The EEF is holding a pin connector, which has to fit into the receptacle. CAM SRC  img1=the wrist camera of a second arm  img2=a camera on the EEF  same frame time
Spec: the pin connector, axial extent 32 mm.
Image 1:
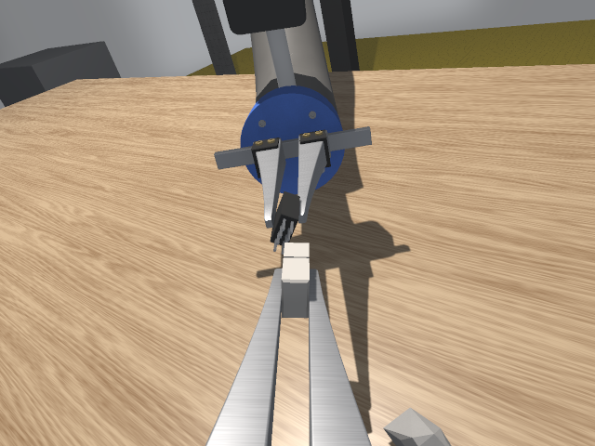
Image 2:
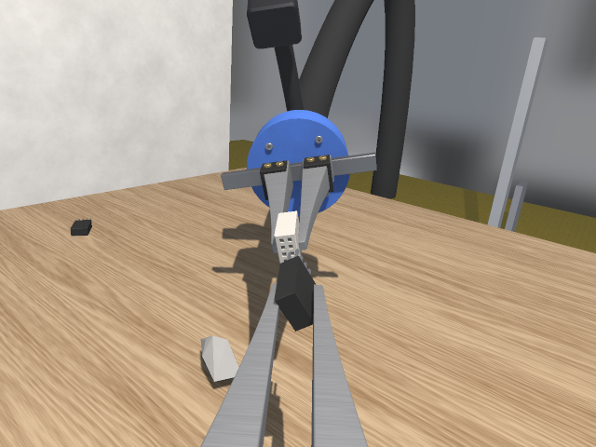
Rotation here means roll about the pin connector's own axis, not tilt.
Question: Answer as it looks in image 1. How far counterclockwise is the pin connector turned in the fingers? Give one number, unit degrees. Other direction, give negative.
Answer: -30
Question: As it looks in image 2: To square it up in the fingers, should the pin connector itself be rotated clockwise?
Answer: yes
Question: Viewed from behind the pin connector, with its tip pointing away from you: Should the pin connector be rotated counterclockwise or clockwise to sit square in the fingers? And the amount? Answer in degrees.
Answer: clockwise, 30°
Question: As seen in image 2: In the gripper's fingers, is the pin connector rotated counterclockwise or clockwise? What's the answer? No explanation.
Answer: counterclockwise
